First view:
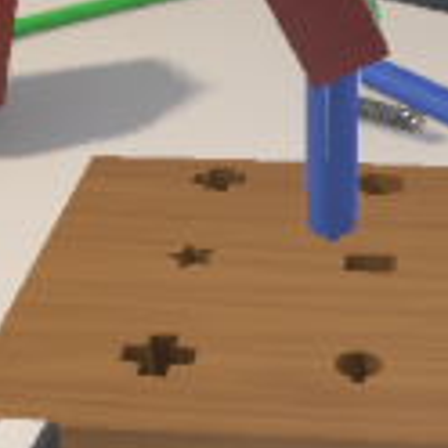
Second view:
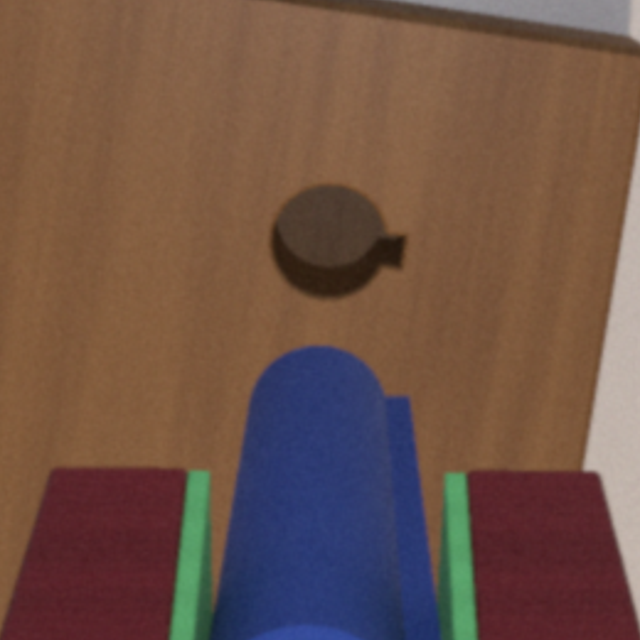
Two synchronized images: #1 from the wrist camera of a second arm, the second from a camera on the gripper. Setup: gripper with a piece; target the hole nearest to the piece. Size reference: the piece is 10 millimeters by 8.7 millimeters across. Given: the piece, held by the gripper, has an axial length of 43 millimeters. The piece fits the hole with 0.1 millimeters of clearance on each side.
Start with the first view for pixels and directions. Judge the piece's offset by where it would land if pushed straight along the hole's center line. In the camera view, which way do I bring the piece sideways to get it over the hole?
To the right
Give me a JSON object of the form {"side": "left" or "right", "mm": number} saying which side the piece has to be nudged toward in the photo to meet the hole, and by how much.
{"side": "right", "mm": 5.0}
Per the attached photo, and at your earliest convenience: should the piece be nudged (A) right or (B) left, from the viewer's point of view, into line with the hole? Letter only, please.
A
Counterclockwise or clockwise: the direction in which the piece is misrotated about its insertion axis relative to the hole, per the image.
counterclockwise
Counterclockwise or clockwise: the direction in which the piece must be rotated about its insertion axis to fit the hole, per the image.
clockwise
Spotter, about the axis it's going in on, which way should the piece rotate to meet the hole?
Clockwise
